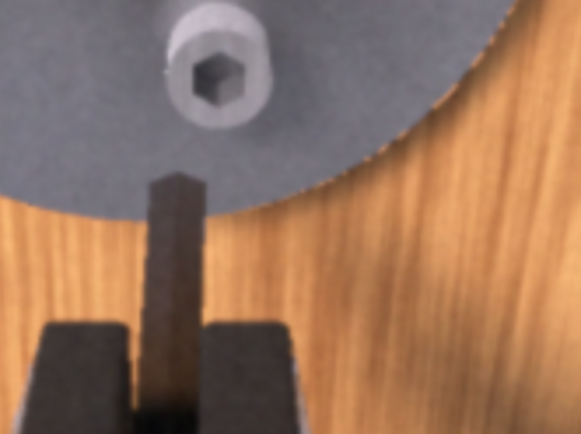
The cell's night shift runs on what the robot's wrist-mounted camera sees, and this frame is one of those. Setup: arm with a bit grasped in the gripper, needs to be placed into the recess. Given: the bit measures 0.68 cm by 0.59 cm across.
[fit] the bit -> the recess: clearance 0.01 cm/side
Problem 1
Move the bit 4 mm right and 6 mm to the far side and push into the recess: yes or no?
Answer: No. That move goes the wrong way. Swing the bit's rear end 21 degrees to the near side, pivoting on its tip. Shift the bit 4 mm right and 6 mm to the near side. Then guide it straight in.
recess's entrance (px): (219, 80)
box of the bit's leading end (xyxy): [153, 172, 202, 208]
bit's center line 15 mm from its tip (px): (173, 305)
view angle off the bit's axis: 47 degrees
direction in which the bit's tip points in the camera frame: [0.02, -0.75, 0.66]
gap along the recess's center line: 17 mm
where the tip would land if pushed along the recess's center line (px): (181, 125)
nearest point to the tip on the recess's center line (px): (220, 141)
